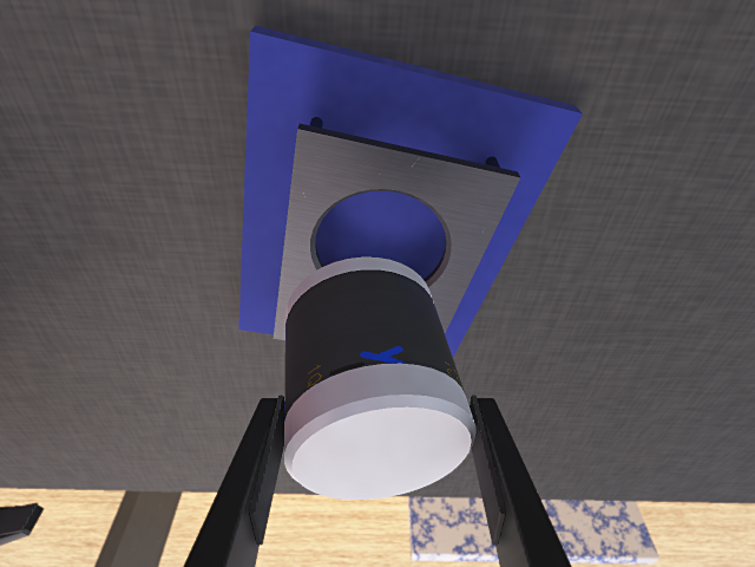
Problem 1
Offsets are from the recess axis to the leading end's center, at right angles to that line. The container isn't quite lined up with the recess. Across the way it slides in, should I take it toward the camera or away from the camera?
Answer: away
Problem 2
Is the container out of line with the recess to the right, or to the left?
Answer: left
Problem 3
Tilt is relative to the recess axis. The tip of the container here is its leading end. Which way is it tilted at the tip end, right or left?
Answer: left
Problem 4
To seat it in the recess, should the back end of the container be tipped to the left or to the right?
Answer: left
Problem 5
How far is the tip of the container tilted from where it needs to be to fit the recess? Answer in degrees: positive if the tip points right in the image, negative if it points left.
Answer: -8°
